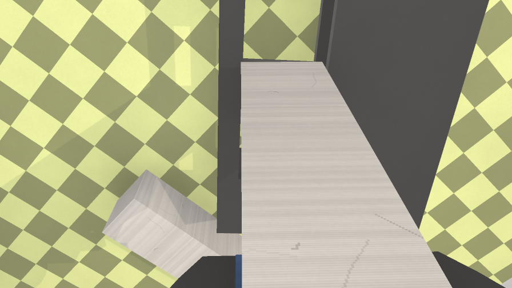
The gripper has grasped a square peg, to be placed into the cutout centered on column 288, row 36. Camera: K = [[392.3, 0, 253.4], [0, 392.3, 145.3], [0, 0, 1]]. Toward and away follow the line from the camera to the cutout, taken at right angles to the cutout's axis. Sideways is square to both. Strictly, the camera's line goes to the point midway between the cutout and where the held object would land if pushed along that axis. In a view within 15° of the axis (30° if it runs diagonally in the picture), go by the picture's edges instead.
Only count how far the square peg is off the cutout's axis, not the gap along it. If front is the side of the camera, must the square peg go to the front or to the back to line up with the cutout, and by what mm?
To the front, 18 mm.

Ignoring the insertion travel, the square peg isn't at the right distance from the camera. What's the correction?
Bring it closer to the camera.

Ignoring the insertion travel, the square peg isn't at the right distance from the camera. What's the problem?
It's too far from the camera.

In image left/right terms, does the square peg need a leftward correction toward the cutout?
No

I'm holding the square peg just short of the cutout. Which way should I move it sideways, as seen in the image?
Right.

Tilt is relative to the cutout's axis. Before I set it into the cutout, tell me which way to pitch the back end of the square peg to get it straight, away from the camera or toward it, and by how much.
Toward the camera by 2.7°

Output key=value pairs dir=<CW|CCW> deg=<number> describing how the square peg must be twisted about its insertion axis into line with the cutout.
dir=CW deg=2.9
